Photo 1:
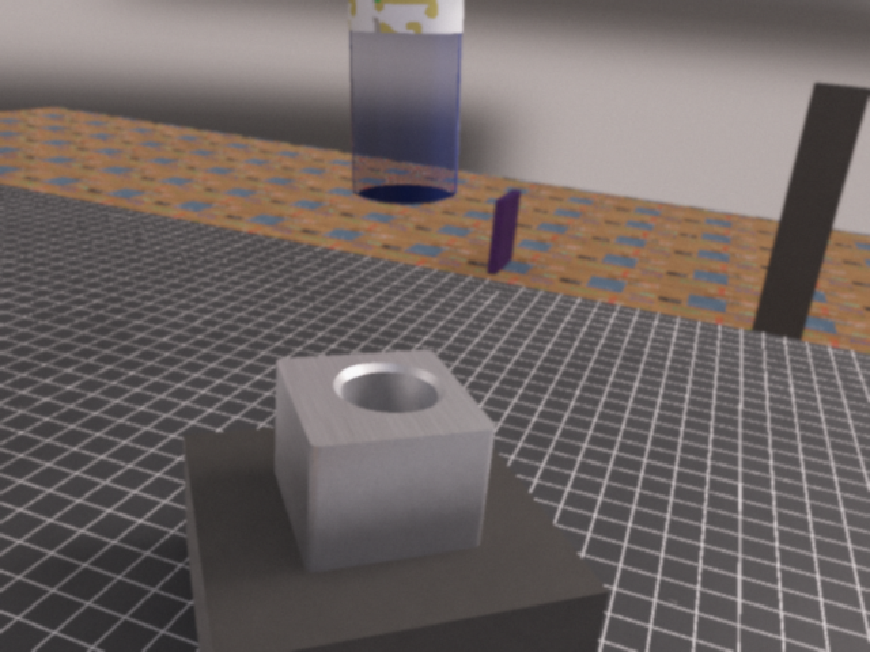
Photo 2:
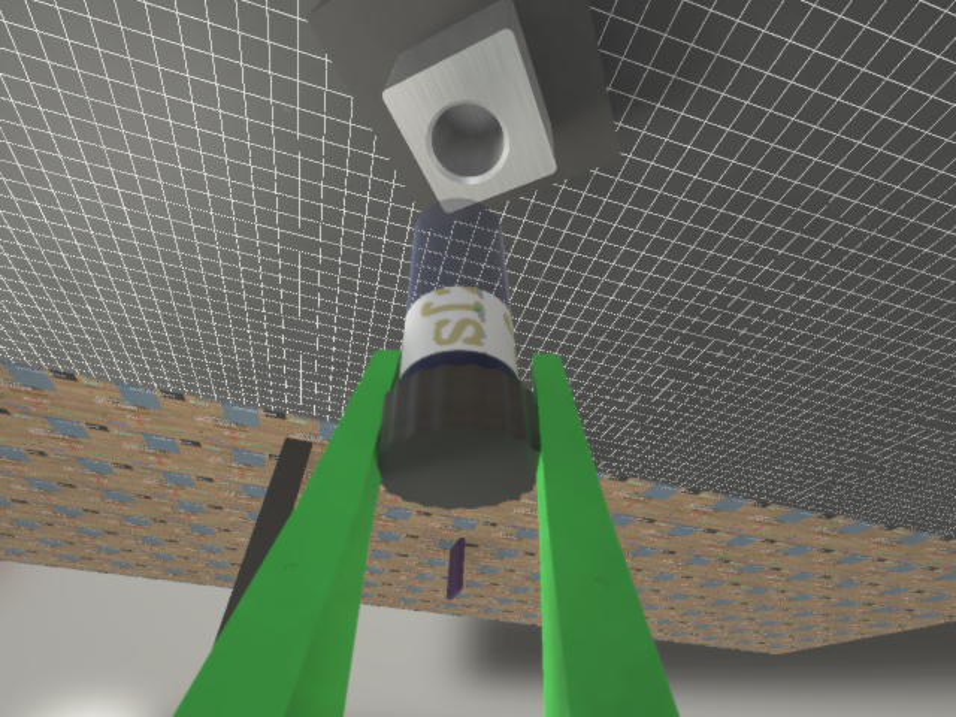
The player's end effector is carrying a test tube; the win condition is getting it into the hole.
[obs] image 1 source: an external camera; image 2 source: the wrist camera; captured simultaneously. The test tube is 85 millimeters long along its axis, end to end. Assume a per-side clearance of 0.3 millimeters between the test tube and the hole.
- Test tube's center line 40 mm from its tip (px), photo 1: [405, 39]

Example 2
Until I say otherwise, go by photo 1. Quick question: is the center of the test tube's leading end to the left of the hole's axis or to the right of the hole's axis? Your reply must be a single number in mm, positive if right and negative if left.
0.1
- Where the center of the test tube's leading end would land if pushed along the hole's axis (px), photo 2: [468, 151]
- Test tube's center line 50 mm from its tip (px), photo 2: [459, 350]

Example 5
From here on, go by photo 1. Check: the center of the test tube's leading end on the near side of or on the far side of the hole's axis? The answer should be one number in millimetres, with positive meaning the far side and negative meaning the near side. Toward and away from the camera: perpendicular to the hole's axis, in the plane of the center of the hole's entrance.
2.8
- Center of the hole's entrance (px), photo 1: [389, 386]
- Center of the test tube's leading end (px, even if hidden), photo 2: [458, 236]
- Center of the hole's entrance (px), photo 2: [467, 144]
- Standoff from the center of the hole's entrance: 57.3 mm
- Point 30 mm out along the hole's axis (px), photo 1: [397, 291]

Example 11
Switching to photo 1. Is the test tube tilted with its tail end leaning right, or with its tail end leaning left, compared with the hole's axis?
Left

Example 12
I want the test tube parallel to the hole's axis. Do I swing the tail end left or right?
Right
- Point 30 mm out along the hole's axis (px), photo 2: [462, 184]

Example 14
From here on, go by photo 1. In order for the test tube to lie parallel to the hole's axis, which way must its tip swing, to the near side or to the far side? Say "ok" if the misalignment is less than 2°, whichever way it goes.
ok
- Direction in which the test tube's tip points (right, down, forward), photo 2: [-0.02, -0.76, 0.65]
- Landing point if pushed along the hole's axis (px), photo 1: [390, 382]
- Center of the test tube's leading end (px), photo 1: [405, 193]
